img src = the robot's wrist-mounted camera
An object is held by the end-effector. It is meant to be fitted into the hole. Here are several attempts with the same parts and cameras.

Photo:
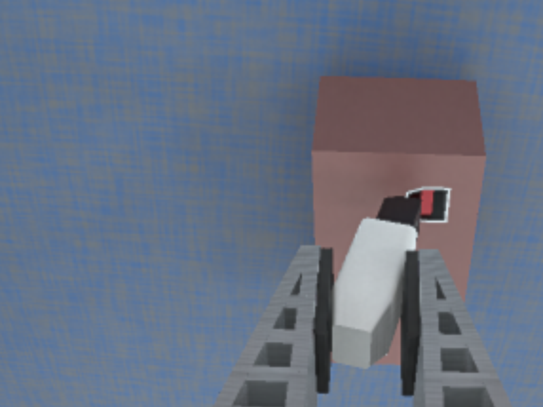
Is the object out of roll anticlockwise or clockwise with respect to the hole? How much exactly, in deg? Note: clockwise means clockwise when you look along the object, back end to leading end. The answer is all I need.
0°
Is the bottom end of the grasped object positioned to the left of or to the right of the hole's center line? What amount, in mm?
left, 5 mm
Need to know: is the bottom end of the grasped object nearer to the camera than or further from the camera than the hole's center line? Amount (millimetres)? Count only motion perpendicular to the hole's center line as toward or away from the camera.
nearer, 2 mm

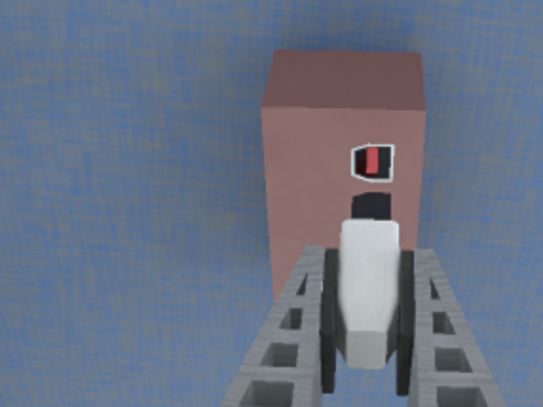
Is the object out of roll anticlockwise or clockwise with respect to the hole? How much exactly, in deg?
0°
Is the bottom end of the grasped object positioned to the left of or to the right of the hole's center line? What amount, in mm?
0 mm
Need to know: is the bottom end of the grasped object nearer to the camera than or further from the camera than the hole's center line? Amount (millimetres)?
0 mm

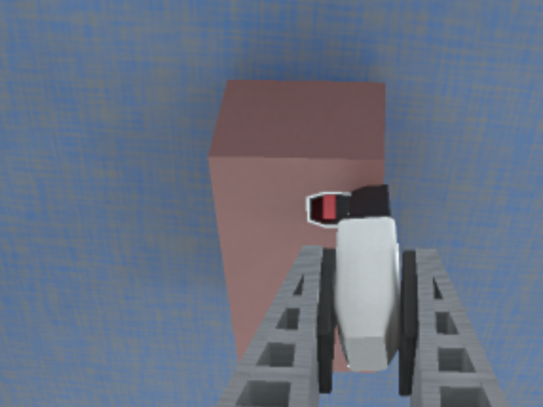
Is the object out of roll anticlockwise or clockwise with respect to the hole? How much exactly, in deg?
anticlockwise, 7°
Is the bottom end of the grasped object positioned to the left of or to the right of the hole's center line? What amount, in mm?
right, 8 mm
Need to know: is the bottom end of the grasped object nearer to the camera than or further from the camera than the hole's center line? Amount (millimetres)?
nearer, 3 mm

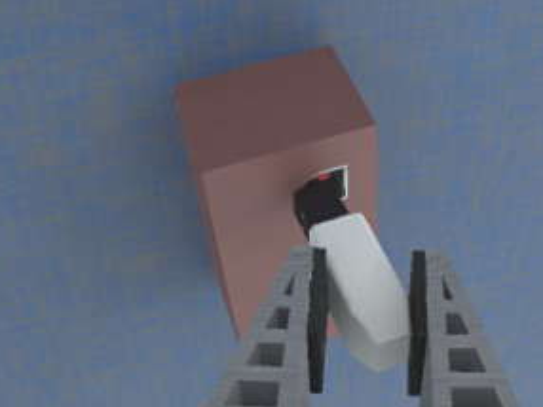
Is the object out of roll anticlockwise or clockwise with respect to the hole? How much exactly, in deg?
clockwise, 2°
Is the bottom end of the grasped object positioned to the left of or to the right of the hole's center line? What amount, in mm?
left, 3 mm
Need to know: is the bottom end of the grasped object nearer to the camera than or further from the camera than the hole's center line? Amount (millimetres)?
nearer, 1 mm

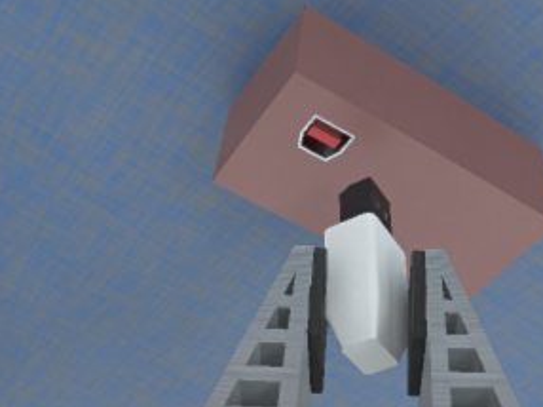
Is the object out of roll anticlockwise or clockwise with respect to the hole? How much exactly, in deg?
clockwise, 27°
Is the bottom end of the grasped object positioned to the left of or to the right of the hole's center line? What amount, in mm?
right, 8 mm
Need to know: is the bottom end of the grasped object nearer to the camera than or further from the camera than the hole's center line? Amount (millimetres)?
further, 5 mm

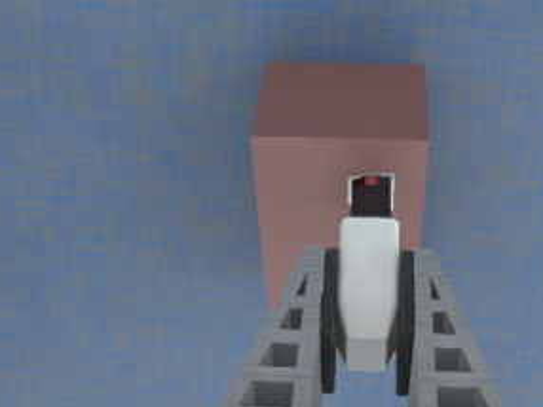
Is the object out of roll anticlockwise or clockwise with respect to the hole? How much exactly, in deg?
0°
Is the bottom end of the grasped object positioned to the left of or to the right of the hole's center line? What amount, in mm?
0 mm
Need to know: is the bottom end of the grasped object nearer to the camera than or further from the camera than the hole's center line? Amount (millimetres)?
0 mm

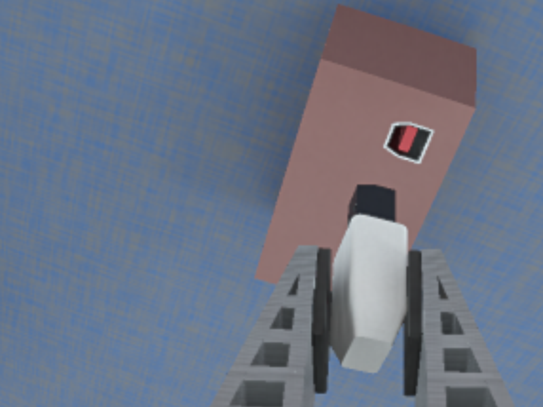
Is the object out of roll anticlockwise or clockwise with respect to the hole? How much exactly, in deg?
clockwise, 1°
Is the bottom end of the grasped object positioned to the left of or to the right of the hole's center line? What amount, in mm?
left, 6 mm
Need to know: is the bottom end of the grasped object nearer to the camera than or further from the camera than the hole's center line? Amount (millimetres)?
0 mm

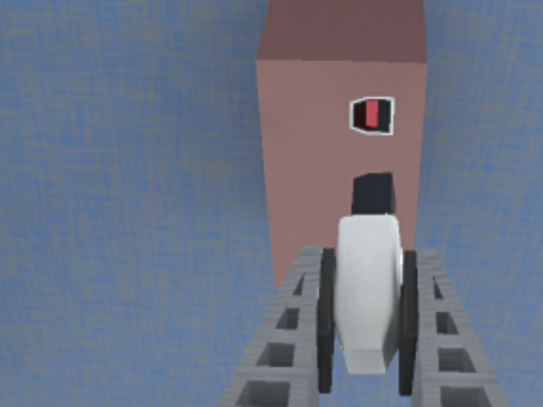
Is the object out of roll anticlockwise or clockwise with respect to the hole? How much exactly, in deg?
anticlockwise, 7°
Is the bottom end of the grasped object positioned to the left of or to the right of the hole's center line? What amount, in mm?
right, 1 mm
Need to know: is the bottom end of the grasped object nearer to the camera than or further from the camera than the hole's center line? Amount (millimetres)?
further, 4 mm
